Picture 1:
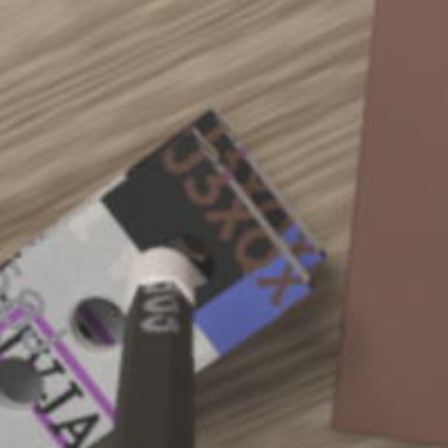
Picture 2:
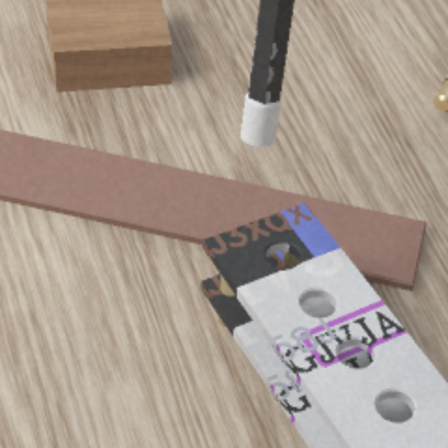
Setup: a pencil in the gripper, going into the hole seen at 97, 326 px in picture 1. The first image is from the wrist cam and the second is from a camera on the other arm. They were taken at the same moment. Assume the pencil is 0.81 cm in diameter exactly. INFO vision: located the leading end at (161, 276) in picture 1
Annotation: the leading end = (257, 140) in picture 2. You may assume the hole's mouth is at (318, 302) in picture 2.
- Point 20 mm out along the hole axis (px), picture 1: (61, 376)
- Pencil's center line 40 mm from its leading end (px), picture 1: (154, 411)
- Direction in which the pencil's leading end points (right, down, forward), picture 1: [0.01, -0.24, 0.97]
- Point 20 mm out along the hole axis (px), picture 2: (328, 246)
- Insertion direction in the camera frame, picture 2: [-0.09, 0.64, 0.76]
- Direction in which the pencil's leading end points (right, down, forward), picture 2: [-0.14, 0.77, 0.62]
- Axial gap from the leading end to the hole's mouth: 32.9 mm
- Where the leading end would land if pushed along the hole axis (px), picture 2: (248, 238)
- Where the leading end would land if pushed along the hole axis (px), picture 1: (208, 206)
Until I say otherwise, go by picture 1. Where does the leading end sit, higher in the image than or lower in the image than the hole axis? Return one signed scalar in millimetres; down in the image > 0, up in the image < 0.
-19.6
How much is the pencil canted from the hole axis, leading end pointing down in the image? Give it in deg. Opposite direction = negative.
-1
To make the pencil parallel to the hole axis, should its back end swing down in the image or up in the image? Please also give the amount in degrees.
Up, 1°
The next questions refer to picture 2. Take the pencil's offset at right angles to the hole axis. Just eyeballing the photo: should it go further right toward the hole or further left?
It should go further right.
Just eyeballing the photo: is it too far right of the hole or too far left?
It's too far left.
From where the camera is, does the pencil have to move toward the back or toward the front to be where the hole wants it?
front
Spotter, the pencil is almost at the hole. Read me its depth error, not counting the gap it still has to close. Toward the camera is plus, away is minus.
-17.6 mm
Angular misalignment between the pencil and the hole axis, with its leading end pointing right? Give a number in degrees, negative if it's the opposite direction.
-2
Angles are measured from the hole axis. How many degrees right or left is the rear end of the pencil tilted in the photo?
2° right.
